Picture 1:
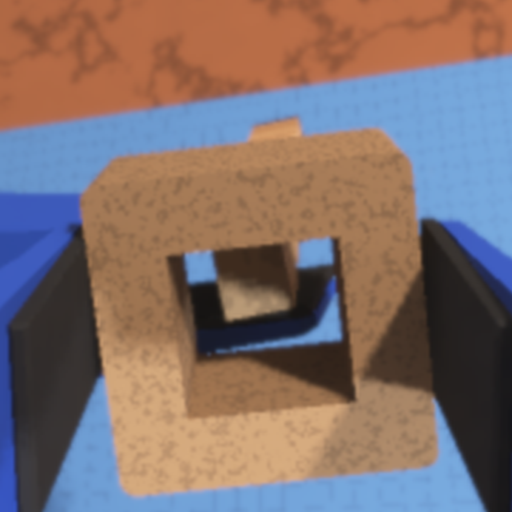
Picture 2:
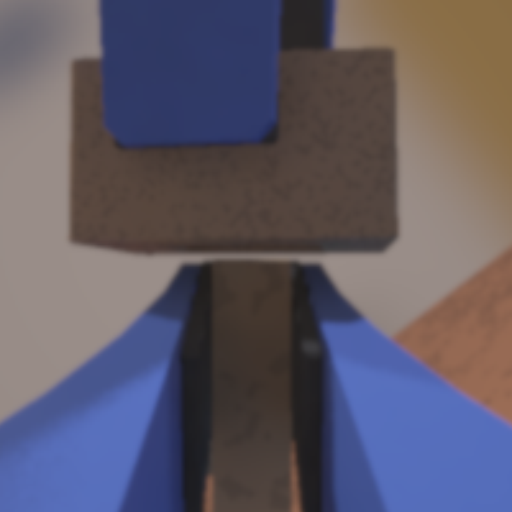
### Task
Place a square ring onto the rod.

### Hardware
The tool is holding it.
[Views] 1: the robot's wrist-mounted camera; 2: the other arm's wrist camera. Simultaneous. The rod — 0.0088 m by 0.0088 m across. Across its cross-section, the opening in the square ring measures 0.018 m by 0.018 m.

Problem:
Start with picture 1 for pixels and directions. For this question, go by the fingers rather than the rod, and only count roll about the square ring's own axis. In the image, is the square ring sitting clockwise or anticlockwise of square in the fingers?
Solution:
anticlockwise
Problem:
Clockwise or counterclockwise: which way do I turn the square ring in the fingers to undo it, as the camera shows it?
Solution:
clockwise
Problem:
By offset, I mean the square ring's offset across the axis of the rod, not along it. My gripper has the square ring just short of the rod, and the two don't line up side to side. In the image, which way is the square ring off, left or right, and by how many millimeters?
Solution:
Right, 1 mm
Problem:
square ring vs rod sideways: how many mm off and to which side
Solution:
1 mm, right
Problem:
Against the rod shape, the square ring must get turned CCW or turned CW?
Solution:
CCW
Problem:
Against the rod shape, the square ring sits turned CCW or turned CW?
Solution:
CW
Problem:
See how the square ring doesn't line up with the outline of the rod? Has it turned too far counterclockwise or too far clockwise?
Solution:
clockwise
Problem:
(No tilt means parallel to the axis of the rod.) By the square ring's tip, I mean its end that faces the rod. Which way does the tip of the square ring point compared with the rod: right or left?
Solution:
Left
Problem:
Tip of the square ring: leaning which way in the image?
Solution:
Left
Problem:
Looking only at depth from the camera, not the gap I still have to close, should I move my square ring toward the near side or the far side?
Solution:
Toward the far side.
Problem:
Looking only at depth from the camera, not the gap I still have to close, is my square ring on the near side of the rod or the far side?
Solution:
It's on the near side.
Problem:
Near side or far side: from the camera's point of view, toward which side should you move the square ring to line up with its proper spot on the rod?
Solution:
Far side
